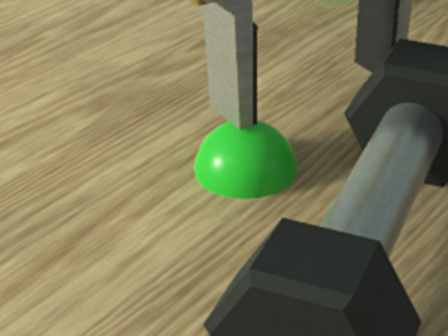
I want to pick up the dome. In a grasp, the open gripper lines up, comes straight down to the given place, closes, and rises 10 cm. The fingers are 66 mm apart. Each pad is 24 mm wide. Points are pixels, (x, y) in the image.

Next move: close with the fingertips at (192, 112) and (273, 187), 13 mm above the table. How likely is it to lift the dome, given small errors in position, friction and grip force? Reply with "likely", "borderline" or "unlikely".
borderline
